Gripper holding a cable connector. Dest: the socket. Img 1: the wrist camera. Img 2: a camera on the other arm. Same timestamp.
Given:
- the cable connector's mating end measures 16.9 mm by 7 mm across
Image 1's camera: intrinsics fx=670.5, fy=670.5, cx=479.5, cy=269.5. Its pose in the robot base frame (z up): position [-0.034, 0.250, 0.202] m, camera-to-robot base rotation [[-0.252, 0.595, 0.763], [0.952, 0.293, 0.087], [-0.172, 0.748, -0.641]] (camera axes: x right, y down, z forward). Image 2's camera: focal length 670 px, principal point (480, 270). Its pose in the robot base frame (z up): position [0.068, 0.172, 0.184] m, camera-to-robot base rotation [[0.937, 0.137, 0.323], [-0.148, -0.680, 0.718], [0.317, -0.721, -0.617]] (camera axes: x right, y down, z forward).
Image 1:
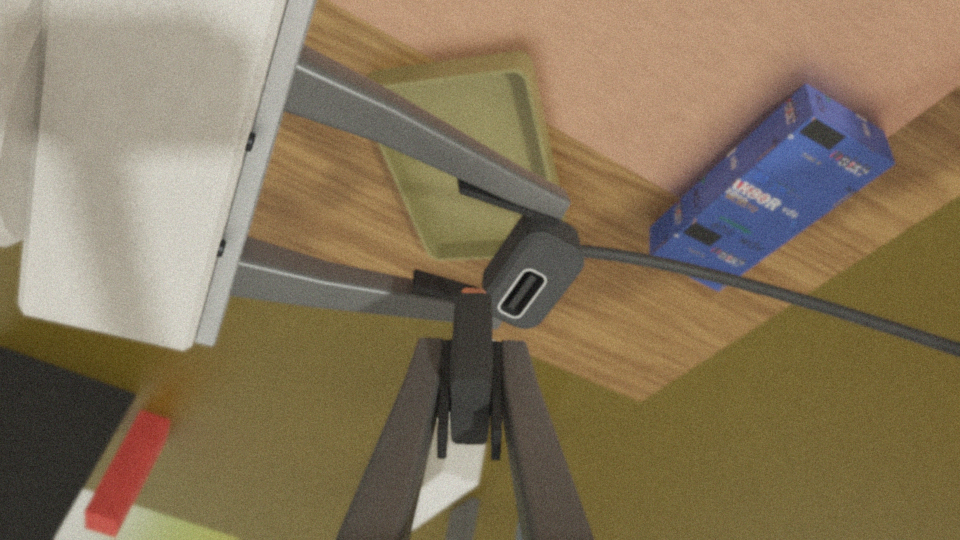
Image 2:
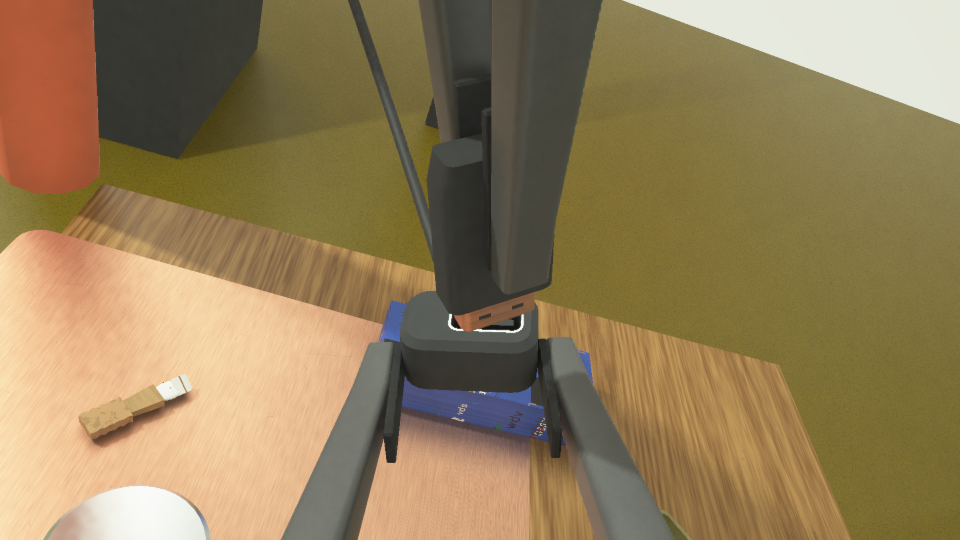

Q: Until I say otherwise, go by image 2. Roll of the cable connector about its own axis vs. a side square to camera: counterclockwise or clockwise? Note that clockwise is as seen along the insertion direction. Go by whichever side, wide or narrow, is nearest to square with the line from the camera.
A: Counterclockwise

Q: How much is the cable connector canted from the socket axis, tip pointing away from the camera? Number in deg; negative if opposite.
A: 0

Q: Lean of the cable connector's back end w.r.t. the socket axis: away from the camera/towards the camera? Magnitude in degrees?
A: 0 degrees

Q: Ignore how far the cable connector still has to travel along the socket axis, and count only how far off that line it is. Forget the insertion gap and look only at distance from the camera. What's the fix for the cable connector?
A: Move it away from the camera.

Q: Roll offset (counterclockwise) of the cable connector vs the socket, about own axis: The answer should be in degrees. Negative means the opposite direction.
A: 28

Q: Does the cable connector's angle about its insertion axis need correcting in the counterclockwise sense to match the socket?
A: No.

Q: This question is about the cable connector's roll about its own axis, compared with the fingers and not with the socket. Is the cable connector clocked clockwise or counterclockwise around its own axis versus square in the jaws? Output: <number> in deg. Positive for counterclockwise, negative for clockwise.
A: 0
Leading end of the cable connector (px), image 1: (473, 312)
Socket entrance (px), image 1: (522, 294)
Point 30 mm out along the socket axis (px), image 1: (526, 356)
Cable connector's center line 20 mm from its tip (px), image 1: (471, 357)
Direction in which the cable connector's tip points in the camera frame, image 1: [0.01, -0.53, 0.85]
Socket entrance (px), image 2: (486, 319)
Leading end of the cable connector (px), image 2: (494, 311)
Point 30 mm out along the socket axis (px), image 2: (483, 219)
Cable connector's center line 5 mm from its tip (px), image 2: (494, 294)
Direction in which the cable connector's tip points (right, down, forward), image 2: [0.02, 0.77, 0.64]
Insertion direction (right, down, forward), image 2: [0.02, 0.77, 0.64]
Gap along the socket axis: 17 mm
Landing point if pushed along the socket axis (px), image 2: (495, 365)
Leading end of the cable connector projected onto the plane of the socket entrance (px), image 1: (474, 280)
